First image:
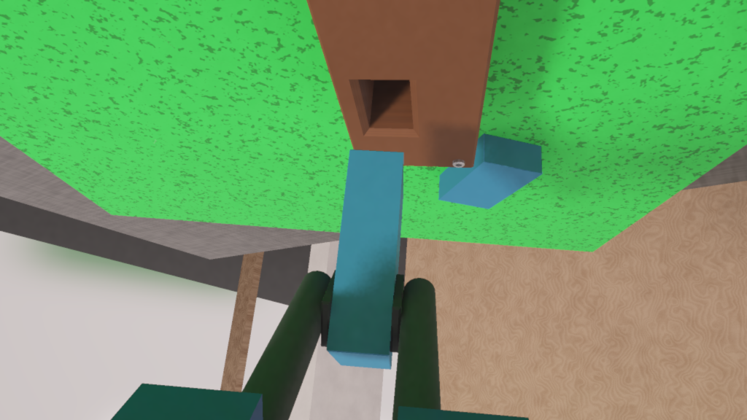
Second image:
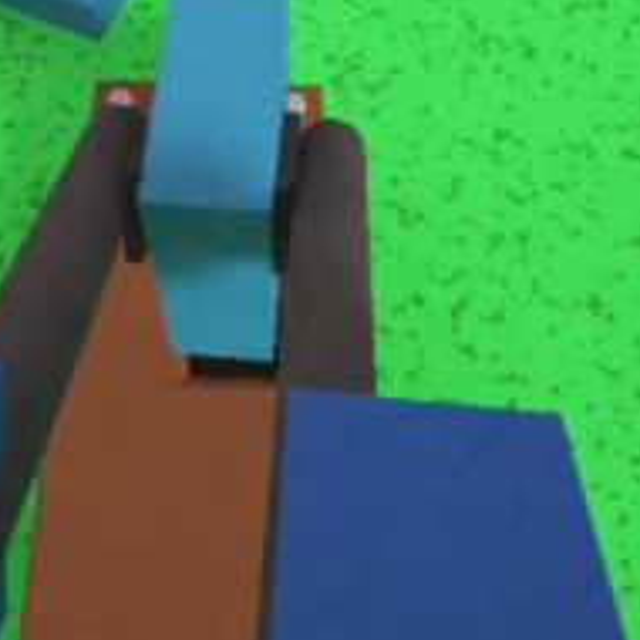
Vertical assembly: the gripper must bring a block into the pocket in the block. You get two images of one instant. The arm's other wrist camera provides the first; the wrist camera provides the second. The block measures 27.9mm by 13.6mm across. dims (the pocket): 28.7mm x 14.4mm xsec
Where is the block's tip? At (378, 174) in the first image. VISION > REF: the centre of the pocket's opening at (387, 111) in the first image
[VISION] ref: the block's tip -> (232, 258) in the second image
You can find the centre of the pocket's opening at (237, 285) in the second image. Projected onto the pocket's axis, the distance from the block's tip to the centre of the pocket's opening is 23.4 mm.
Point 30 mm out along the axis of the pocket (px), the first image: (379, 204)
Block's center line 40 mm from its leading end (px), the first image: (365, 320)
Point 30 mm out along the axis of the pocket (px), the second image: (232, 202)
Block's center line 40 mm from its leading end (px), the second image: (221, 128)
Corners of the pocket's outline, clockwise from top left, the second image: (198, 203), (282, 205), (280, 376), (187, 373)
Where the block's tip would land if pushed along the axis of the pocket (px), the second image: (236, 319)
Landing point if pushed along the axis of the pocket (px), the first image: (385, 101)
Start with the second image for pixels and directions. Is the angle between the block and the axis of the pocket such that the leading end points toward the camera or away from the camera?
Away
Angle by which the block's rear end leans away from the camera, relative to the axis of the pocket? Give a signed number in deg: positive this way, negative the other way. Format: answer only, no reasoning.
-2
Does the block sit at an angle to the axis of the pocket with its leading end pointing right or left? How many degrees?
0°
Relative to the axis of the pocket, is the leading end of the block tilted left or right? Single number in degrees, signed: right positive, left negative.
0
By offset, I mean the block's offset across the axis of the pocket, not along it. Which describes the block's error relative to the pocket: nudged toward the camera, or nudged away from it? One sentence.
It's nudged toward the camera.
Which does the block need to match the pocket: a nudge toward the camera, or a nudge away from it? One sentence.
It needs a nudge away from the camera.
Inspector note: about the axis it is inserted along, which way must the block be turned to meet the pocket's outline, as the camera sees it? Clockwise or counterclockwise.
counterclockwise
